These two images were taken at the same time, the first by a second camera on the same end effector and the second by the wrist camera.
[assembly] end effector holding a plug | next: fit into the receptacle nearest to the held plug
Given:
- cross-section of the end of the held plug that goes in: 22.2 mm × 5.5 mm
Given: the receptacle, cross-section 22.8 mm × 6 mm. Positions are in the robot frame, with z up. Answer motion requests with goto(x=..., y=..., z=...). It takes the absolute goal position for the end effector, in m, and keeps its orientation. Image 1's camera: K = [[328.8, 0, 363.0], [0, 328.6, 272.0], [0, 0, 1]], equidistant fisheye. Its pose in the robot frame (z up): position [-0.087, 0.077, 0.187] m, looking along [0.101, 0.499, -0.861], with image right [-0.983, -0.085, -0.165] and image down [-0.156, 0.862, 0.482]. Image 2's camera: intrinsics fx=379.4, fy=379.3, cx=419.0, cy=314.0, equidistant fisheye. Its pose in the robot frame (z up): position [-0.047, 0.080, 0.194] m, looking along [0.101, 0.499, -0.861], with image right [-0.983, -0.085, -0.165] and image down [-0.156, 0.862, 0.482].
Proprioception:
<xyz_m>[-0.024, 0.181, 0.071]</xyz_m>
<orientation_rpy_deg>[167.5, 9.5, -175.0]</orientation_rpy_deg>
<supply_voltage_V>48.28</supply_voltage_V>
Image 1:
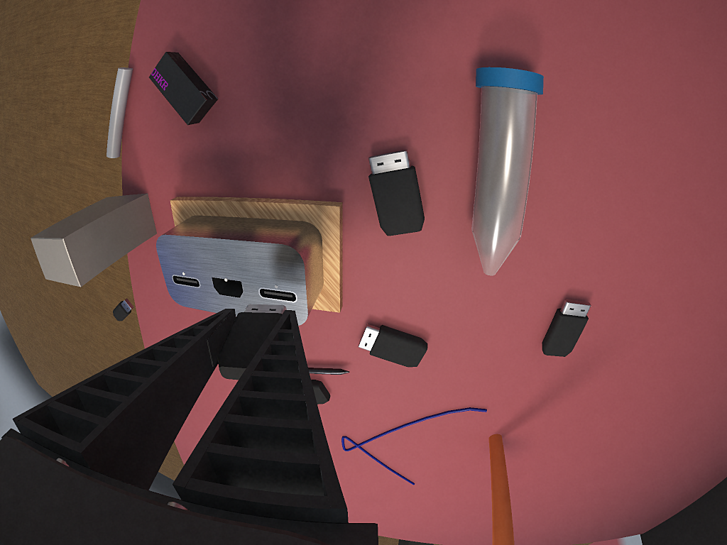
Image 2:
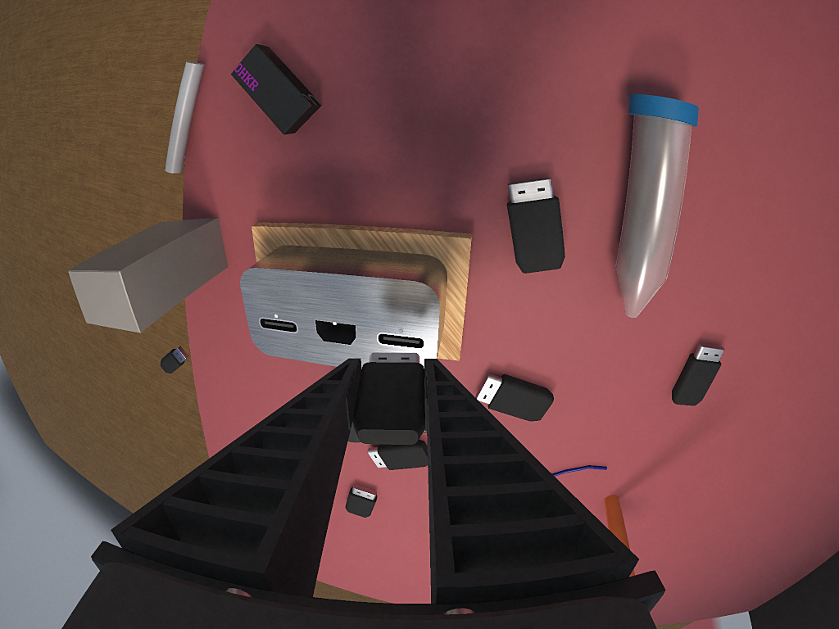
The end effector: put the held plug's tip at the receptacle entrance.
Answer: goto(x=-0.024, y=0.183, z=0.055)
